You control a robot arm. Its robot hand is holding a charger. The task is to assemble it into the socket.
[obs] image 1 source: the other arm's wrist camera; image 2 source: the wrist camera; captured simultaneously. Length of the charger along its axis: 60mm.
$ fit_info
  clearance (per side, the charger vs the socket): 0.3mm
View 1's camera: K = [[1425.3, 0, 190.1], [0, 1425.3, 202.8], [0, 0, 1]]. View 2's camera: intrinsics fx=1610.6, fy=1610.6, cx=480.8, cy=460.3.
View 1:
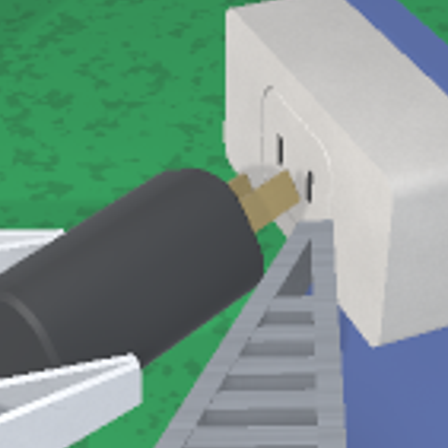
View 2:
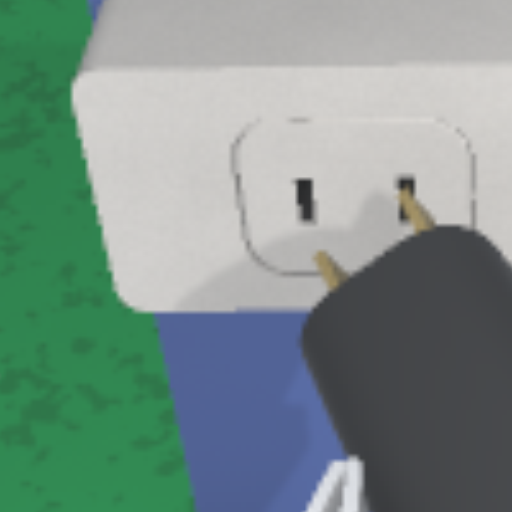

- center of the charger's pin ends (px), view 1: (271, 186)
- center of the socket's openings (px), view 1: (294, 168)
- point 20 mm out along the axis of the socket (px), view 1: (195, 192)
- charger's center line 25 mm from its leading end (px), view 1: (173, 251)
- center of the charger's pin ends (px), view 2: (371, 234)
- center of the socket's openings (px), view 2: (356, 200)
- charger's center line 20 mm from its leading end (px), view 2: (426, 341)
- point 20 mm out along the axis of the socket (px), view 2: (345, 301)
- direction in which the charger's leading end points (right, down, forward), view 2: [-0.36, -0.70, 0.61]
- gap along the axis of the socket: 6 mm
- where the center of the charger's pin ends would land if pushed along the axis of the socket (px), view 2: (374, 207)
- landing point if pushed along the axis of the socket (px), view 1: (299, 179)
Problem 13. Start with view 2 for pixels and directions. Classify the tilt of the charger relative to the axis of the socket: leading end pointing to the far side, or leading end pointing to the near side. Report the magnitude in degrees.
1° to the near side
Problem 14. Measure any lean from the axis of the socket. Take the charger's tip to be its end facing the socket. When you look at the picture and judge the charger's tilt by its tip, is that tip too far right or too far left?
The tip is too far left.
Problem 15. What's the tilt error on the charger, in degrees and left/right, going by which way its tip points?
22° left
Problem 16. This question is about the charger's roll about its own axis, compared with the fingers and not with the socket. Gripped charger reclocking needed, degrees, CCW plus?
-28°
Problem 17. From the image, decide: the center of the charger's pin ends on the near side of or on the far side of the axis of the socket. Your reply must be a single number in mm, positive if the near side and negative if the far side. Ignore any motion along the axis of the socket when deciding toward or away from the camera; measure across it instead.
-1
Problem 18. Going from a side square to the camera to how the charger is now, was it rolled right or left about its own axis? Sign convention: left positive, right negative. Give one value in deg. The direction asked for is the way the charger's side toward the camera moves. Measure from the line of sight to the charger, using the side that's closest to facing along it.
12
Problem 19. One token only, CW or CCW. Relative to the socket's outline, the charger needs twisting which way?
CW
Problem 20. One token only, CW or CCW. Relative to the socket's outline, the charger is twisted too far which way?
CCW
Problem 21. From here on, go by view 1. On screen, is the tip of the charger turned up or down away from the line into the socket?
up
